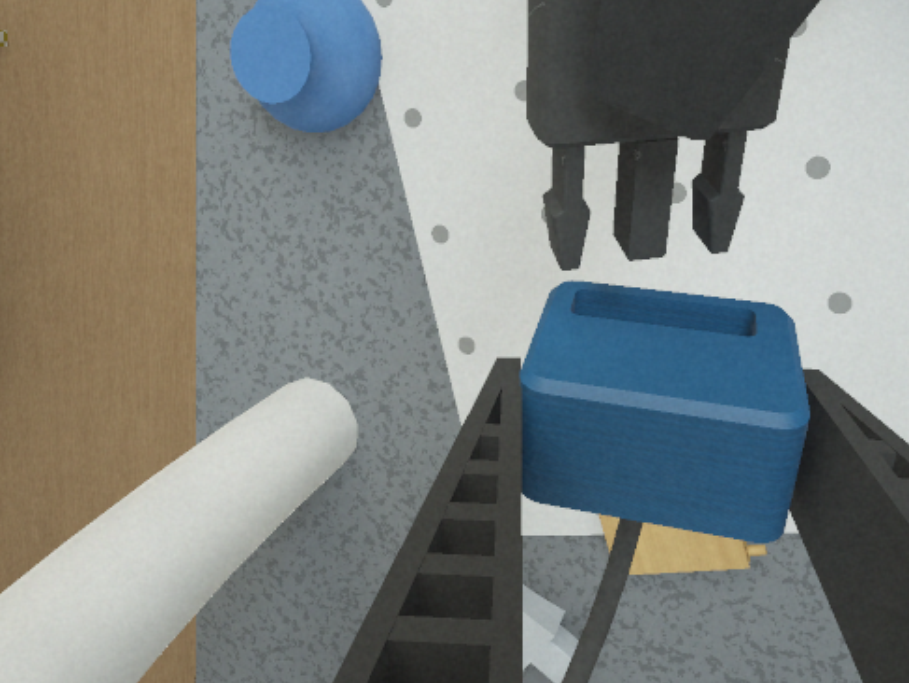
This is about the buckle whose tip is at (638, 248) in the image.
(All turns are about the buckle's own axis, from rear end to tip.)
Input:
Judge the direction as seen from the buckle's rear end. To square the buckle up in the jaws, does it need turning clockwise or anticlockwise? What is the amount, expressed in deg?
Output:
clockwise, 29.7°
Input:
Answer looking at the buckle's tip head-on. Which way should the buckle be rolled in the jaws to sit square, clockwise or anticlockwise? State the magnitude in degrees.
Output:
anticlockwise, 29.7°
